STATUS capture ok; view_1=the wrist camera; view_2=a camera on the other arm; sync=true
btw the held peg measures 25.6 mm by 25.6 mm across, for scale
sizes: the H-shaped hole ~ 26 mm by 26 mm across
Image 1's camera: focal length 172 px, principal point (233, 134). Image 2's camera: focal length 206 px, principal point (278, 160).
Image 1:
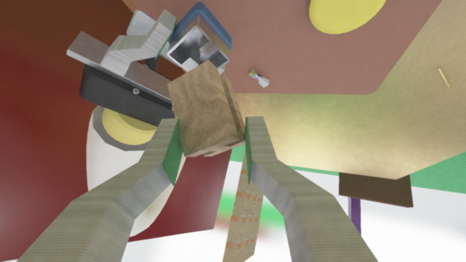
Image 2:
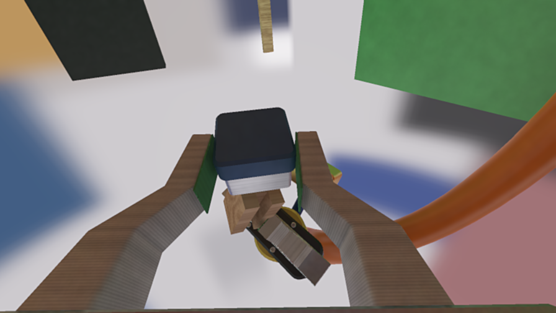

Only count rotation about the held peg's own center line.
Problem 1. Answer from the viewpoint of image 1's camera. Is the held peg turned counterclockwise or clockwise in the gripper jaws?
Counterclockwise

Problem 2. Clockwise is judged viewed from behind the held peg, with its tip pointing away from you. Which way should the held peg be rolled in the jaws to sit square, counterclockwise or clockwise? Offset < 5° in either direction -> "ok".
Clockwise

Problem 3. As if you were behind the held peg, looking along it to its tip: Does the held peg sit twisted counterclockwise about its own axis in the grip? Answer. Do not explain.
Yes

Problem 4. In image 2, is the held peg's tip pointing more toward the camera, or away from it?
Toward
